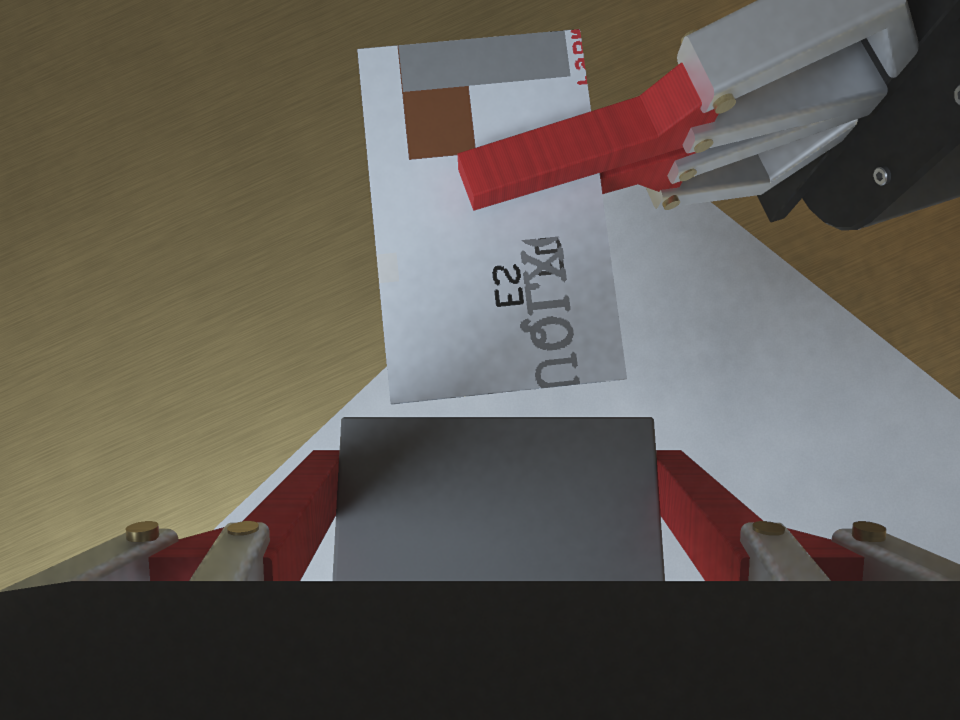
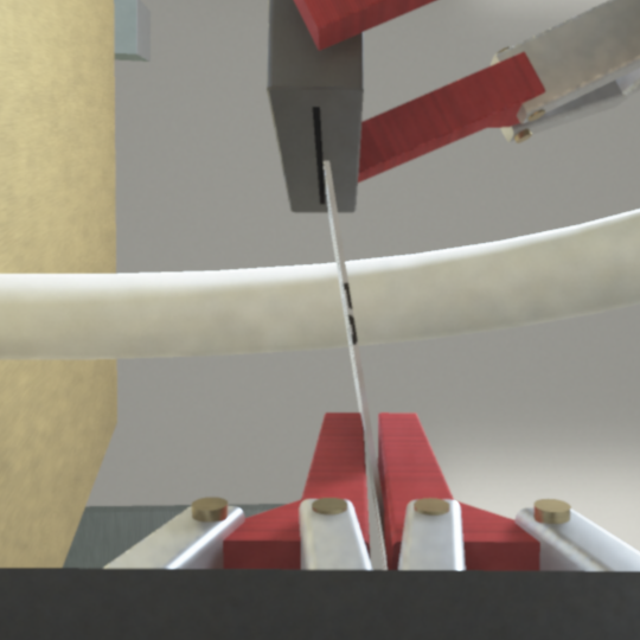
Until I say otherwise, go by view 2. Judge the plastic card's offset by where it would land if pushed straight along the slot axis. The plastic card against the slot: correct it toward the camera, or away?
away

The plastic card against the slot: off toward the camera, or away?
toward the camera

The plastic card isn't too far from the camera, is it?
No, it isn't.

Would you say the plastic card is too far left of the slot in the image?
No

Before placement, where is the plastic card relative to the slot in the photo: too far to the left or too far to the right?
It's too far to the right.

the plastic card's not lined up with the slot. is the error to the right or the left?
to the right

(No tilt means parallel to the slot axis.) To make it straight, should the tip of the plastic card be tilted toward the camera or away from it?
The tip should be tilted 6° away from the camera.

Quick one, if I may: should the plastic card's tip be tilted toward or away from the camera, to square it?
Away

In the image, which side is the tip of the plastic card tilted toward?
Left
